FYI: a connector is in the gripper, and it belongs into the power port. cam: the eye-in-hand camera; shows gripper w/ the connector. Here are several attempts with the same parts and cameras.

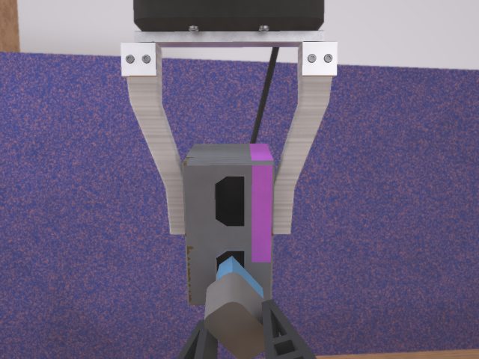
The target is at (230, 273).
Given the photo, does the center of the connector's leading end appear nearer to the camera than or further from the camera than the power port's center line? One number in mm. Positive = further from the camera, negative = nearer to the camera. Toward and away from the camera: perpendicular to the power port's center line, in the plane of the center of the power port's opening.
1
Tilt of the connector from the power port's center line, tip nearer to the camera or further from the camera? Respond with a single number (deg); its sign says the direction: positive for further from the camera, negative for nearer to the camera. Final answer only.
-6.8
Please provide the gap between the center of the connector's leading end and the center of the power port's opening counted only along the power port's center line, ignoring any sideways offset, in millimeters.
2 mm

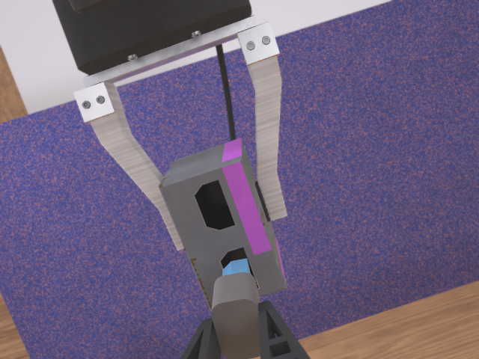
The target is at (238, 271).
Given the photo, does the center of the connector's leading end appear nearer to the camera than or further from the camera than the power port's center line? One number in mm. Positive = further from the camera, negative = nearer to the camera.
0
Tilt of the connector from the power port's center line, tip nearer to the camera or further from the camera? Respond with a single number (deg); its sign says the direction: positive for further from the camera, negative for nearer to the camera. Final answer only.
-1.9
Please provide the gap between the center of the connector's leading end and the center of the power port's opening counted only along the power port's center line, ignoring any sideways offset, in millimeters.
9 mm

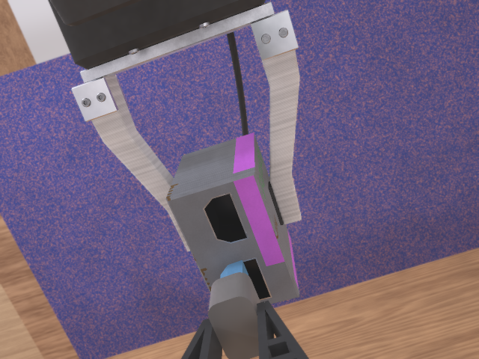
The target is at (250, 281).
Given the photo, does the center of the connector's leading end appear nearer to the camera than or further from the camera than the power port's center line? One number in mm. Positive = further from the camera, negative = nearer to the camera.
0
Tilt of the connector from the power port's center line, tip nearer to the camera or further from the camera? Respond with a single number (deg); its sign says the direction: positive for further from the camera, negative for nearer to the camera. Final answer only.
10.5
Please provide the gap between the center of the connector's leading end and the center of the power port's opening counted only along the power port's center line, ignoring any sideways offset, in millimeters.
3 mm

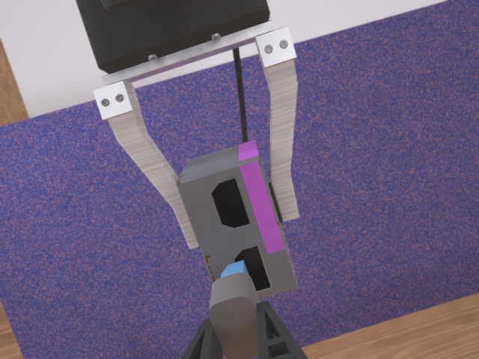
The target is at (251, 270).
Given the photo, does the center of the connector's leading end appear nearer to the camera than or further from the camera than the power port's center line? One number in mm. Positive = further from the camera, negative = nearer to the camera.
2
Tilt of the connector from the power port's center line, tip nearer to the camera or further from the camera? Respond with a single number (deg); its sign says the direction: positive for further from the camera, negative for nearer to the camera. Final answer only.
0.0
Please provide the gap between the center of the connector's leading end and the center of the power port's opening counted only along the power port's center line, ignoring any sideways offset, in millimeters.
11 mm

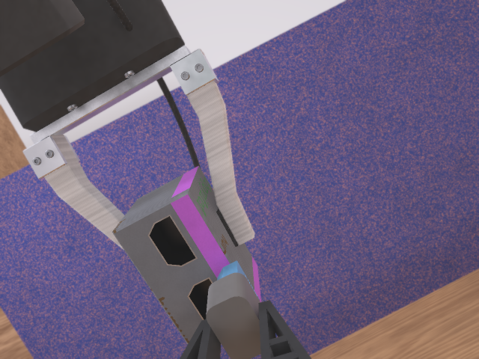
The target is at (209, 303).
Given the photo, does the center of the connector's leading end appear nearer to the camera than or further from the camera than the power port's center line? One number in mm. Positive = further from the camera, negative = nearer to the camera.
-11
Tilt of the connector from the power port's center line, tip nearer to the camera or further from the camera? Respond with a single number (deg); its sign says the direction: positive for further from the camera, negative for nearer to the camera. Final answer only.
0.6
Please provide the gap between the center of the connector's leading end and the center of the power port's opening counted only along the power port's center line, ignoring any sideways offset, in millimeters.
1 mm

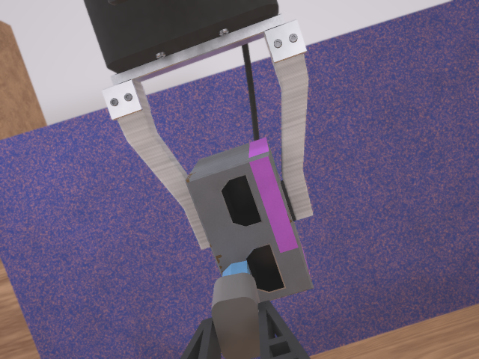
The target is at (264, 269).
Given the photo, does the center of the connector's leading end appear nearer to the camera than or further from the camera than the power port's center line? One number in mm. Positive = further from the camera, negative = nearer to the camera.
5
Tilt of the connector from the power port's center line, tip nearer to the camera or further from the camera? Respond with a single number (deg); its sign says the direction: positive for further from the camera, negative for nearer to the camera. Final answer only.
-0.8
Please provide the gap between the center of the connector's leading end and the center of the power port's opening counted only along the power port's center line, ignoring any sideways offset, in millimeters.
6 mm

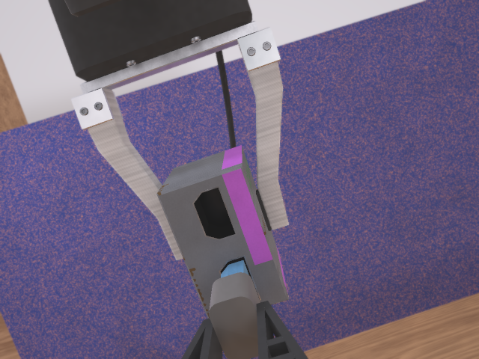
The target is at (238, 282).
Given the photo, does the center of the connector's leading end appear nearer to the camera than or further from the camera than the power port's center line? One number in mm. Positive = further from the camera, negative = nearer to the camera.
0
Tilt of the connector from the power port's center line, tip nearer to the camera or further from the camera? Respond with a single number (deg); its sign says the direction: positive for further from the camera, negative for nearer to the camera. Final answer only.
0.0
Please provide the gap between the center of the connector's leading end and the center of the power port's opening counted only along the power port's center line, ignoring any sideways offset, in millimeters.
2 mm

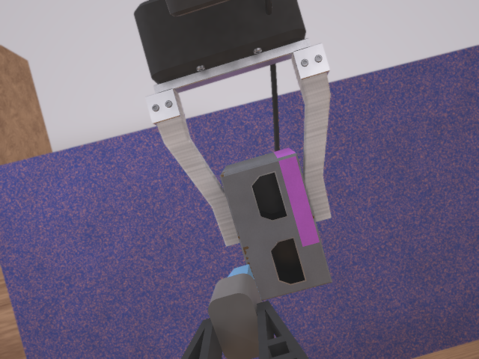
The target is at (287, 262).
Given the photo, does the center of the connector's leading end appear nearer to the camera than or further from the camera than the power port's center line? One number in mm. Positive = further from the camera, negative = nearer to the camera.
4
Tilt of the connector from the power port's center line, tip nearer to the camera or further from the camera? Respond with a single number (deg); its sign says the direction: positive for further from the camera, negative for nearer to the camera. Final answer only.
-1.7
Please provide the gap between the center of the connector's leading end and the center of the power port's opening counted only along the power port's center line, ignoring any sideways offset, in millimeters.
22 mm
